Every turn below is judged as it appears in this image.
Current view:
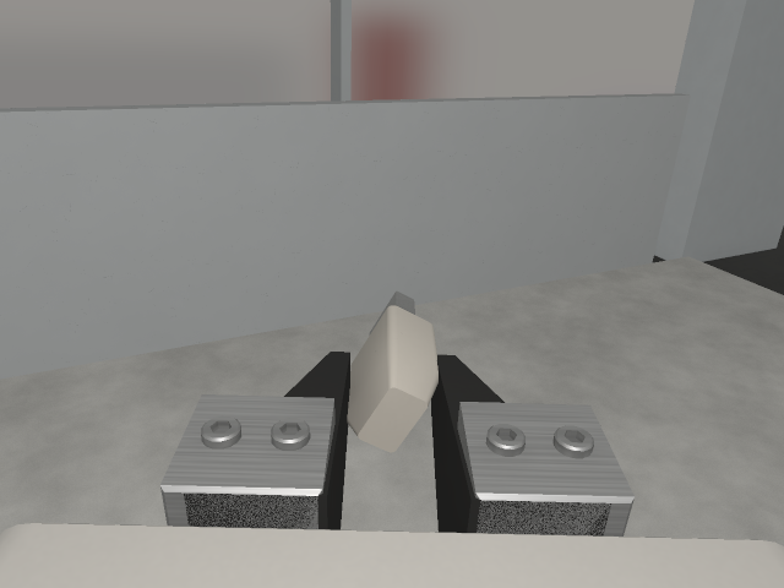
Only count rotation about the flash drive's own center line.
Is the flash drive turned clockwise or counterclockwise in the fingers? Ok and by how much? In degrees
27.5° clockwise
